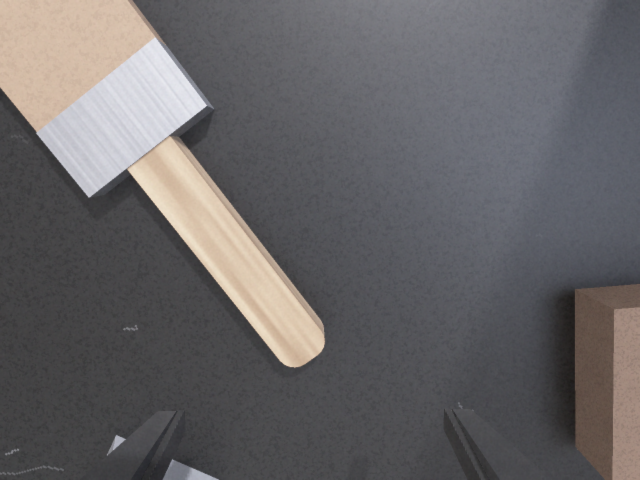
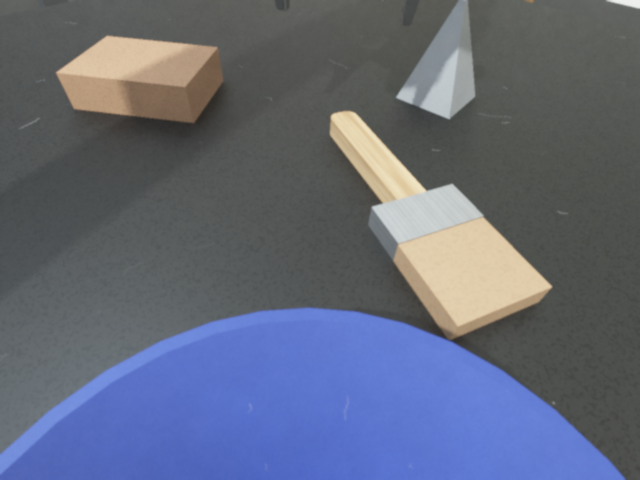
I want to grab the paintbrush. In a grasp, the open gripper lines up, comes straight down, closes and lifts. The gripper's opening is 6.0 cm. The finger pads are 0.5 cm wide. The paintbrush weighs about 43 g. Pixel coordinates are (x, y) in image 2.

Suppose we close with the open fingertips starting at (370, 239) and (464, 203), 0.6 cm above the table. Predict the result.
It's held firmly, and lifts cleanly.
